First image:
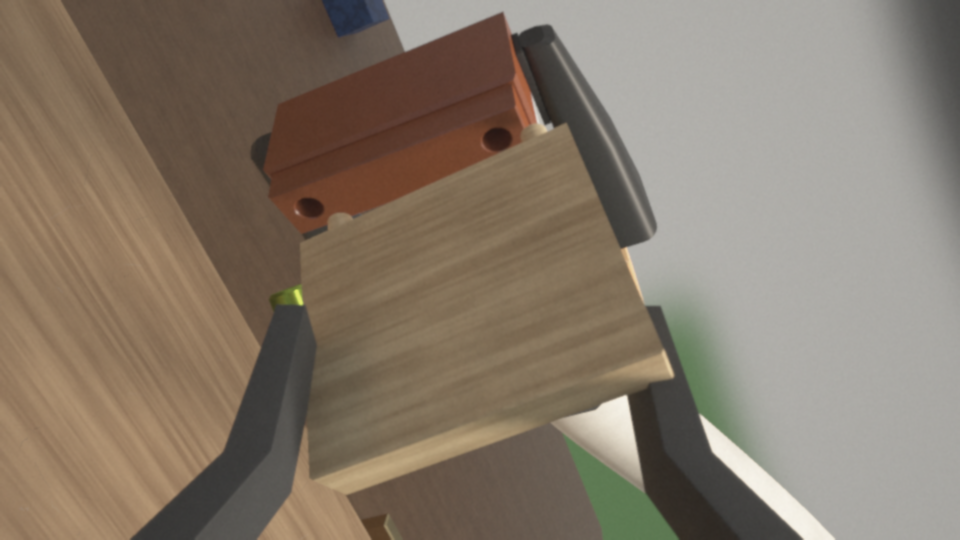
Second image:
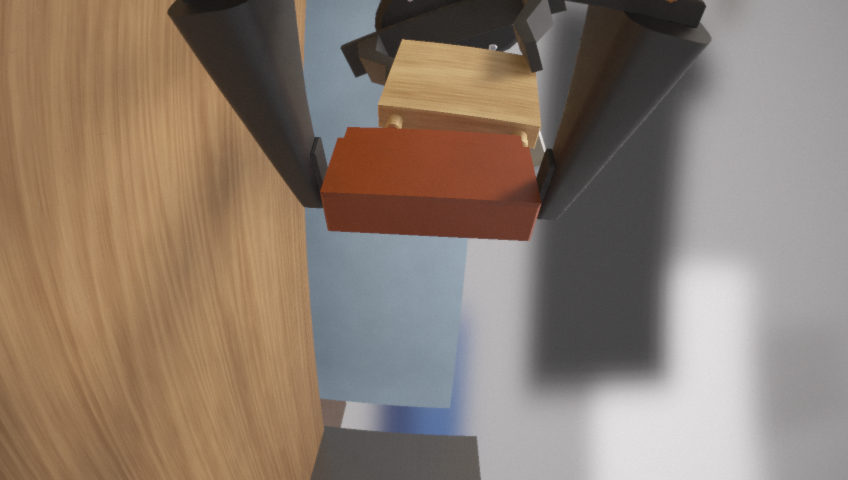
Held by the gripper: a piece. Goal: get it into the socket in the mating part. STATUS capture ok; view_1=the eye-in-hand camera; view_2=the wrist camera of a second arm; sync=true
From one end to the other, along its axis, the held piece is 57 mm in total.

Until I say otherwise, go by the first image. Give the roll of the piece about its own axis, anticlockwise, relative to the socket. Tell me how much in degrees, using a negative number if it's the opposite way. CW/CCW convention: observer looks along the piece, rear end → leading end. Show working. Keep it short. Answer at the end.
Across its leading end, its midline runs from (329, 224) to (544, 126)
Matched to the socket, that would run from (328, 222) to (545, 129)
So it's rolled about 2° anticlockwise
So: 2
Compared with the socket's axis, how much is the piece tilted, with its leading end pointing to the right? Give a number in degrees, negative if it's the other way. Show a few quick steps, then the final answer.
Leading end at (433, 177)
50 mm back along its center line: (480, 389)
If it were straight, that would be at (442, 384)
The difference has a component of 38.6 px to the right
At about 6.18 px/mm, that's 38.6 / 6.18 = 6.2 mm
Its rear end leans asin(6.2 / 50) = 7° that way, so its leading end points to the left
So: -7
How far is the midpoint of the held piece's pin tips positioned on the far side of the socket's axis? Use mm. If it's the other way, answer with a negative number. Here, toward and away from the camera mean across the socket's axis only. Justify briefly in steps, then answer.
The first image: leading end at (433, 177), socket at (399, 175)
The second image: leading end at (456, 138), socket at (433, 144)
Let g be the gap along the axis, d the offset away from the first image's camera, and s the offset to the right in the first image
s ≈ 7.2 mm
In the first image it looks 0.2 mm out along the axis: 0.65 g + 0.76 d - 0.03 s = 0.2
In the second image it looks 7.9 mm across the axis (right is positive): -0.42 d + 0.91 s = 7.9
Solving: g = 4.4 mm, d = -3.2 mm
So: -3.2
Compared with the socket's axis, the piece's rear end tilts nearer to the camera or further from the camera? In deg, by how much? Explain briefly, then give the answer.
If it were straight, the piece would be seen about 41° from end-on
It's seen about 45° from end-on
Its rear end leans 45 - 41 = 4° further from the camera, so its leading end points nearer to the camera
So: Further, 4°
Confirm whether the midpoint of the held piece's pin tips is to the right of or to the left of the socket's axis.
Right
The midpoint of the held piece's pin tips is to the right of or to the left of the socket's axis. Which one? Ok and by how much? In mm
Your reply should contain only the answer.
Right, 7.2 mm
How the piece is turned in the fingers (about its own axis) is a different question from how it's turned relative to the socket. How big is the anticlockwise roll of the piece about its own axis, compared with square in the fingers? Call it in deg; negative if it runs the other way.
23
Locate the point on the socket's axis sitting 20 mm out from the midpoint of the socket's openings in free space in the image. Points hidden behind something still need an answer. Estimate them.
(399, 242)
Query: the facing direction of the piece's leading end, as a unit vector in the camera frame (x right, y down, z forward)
[-0.19, -0.78, 0.60]
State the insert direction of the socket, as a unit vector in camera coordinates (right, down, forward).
[-0.07, -0.75, 0.66]
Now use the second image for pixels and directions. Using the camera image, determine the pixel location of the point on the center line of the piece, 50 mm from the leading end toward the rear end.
(466, 64)
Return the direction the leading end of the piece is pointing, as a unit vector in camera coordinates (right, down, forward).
[-0.13, 0.80, -0.58]
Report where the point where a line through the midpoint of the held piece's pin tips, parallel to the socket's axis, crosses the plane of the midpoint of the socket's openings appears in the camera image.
(456, 146)
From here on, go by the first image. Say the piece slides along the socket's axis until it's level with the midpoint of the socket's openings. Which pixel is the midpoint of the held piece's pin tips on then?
(432, 163)
